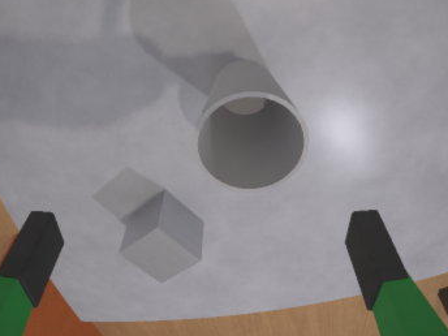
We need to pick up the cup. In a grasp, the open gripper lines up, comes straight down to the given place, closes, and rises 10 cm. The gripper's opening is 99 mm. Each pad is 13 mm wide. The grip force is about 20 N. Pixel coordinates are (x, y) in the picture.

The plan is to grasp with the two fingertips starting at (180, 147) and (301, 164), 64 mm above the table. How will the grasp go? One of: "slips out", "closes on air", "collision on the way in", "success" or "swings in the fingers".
slips out
